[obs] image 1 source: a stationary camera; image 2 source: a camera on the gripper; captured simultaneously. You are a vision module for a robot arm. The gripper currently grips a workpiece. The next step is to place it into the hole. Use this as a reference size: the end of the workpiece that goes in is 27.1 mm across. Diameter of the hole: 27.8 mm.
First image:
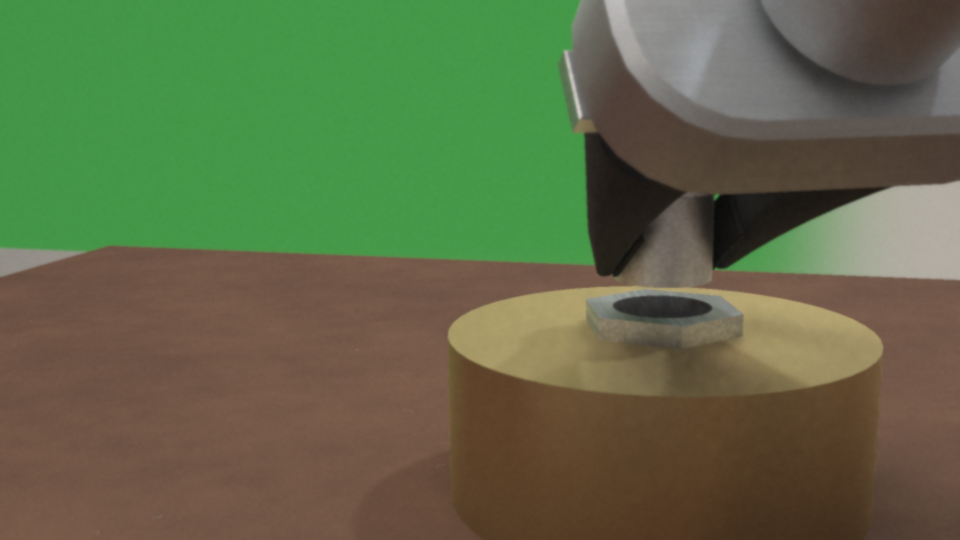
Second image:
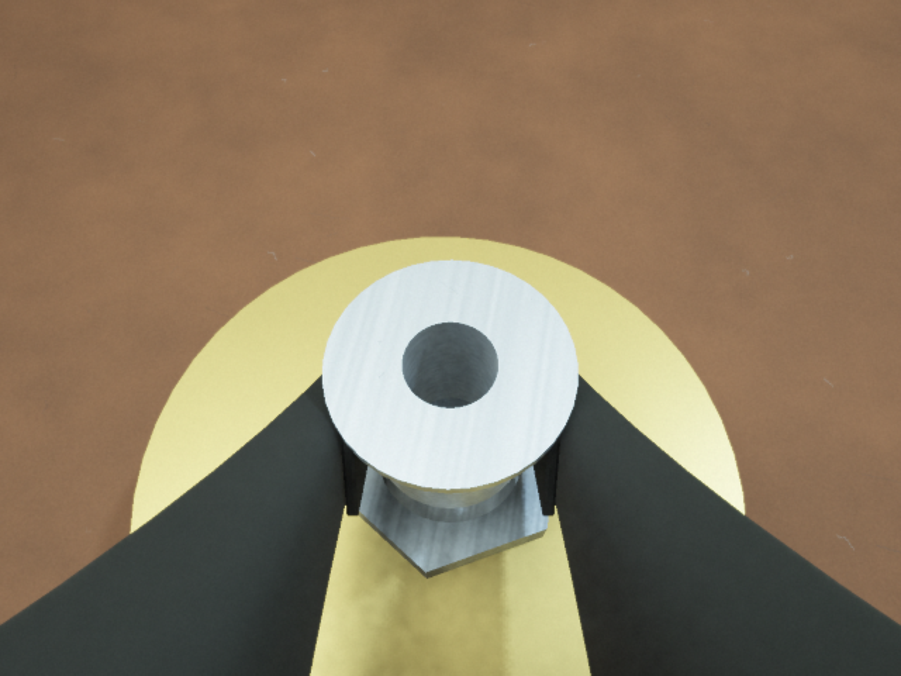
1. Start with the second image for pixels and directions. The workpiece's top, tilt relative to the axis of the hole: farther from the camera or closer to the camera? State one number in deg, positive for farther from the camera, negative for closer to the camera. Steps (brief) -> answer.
If it were straight, the workpiece would be seen about 21° from end-on
It's seen about 21° from end-on
Its top leans 21 - 21 = 0°
Answer: 0
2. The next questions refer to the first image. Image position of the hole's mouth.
(662, 306)
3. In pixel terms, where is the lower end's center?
(662, 277)
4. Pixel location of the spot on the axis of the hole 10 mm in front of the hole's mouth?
(662, 271)
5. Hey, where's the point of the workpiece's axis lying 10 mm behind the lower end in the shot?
(663, 242)
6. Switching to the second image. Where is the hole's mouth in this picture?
(450, 448)
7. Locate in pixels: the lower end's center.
(450, 433)
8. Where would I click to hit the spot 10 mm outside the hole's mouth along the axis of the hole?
(450, 429)
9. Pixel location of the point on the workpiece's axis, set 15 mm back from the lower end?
(450, 398)
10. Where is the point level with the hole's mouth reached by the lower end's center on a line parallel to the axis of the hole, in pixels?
(450, 448)
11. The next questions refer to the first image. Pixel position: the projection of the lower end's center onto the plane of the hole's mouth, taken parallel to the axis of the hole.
(662, 306)
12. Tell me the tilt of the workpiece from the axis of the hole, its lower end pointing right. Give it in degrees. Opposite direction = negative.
0
